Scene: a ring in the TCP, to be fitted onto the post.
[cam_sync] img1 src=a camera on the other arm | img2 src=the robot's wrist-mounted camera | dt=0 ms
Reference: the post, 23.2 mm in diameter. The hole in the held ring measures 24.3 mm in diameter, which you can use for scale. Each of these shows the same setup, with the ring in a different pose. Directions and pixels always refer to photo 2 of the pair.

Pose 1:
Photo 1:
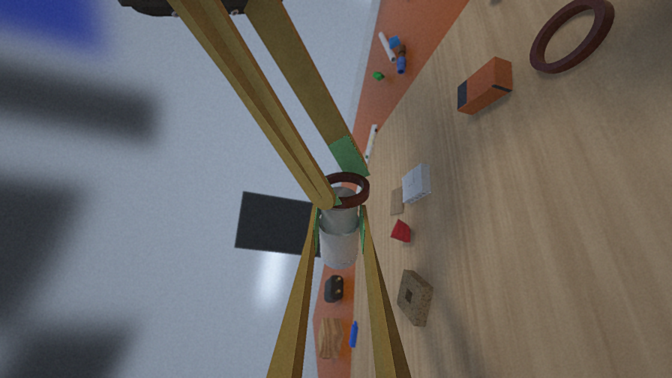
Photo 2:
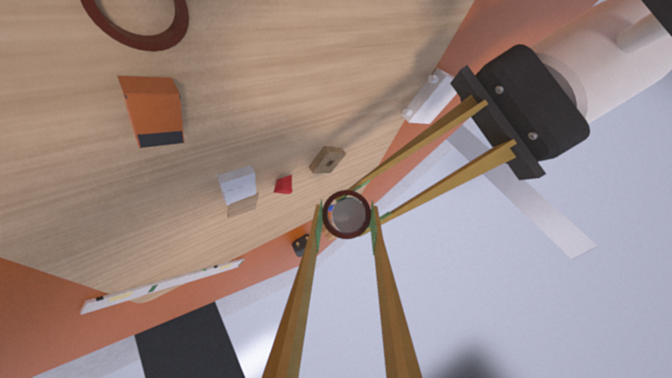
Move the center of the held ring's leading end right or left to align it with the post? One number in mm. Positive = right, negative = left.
2.0
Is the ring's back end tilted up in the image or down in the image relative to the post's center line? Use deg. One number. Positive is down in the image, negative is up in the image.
4
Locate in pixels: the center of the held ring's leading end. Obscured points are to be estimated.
[346, 213]
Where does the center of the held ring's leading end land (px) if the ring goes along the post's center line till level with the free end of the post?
[346, 213]

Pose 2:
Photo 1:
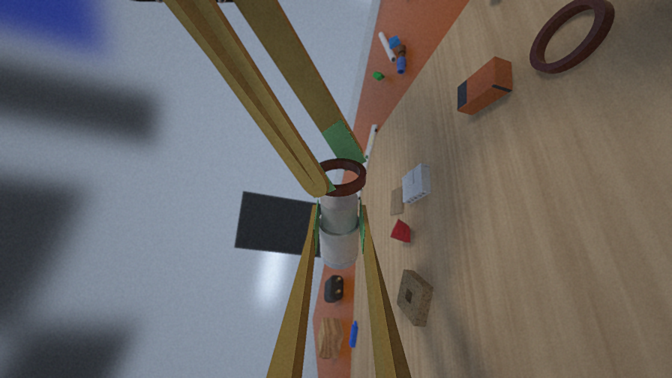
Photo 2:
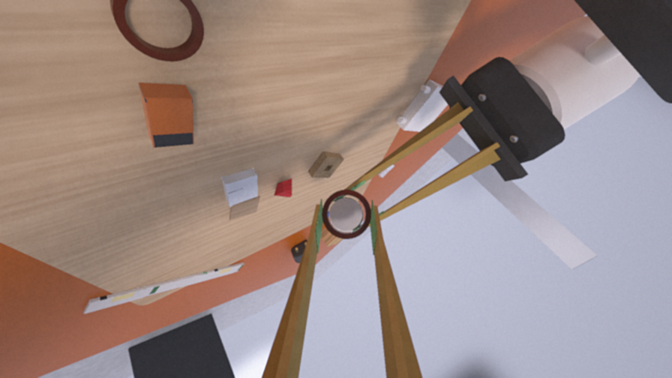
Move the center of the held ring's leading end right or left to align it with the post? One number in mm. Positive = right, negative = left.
-0.4
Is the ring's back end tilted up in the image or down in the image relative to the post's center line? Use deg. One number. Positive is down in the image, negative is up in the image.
3
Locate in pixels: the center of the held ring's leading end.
[346, 213]
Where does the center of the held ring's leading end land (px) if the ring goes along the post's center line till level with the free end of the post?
[346, 214]

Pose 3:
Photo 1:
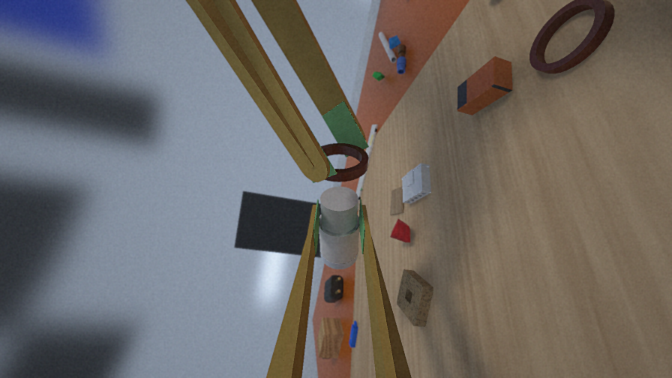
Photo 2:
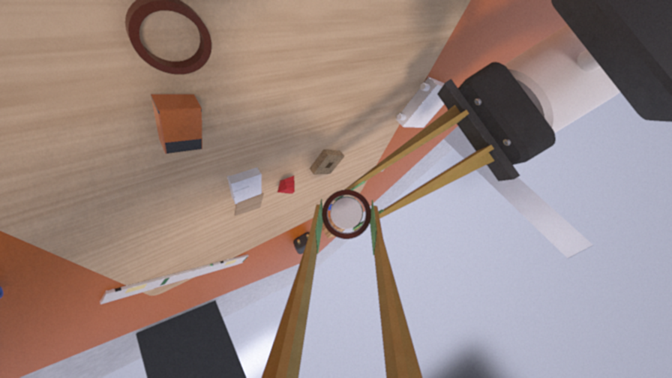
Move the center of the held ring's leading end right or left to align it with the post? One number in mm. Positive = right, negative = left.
0.0
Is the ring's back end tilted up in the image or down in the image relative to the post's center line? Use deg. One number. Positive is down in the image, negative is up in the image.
0
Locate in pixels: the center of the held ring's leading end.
[346, 213]
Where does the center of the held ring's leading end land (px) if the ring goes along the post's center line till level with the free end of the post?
[346, 213]

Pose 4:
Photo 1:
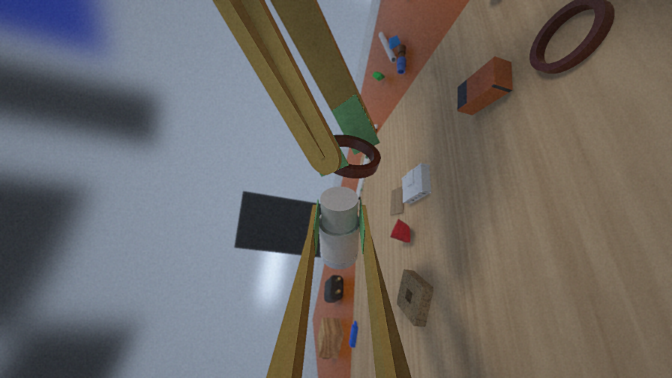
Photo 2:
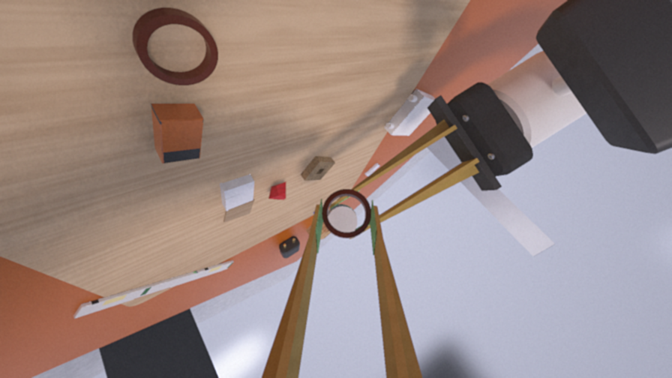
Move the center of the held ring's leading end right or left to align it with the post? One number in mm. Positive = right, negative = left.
-0.6
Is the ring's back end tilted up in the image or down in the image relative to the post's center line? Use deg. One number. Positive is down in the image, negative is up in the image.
-11
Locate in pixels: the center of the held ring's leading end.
[346, 214]
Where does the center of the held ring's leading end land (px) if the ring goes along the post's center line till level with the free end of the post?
[343, 213]
